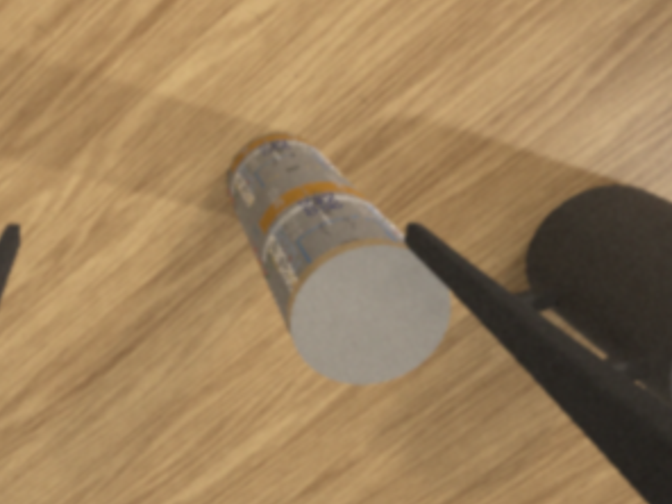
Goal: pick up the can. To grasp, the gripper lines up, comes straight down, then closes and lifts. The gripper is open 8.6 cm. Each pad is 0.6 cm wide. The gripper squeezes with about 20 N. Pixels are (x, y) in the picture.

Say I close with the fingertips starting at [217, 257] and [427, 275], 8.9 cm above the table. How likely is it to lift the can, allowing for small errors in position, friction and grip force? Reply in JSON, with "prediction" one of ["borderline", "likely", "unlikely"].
{"prediction": "likely"}
